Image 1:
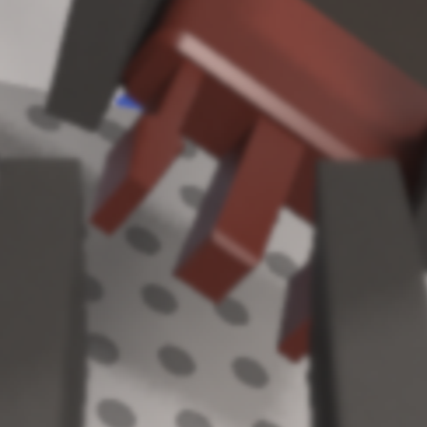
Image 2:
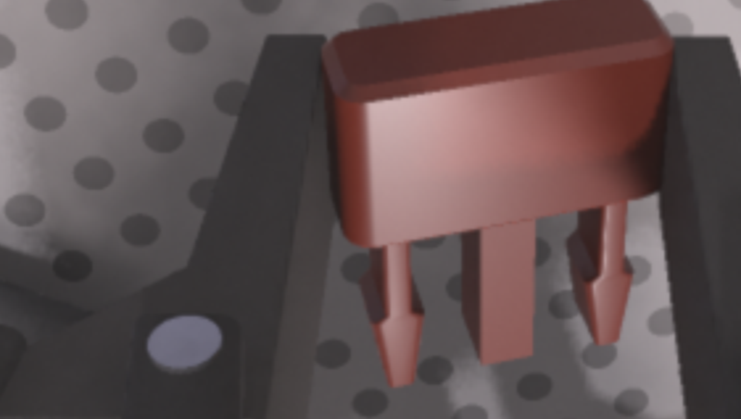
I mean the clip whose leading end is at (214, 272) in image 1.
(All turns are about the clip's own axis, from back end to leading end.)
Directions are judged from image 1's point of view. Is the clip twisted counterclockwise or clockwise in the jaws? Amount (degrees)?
16° clockwise
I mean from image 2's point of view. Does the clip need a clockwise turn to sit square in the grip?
Yes
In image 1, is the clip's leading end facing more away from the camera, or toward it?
Toward
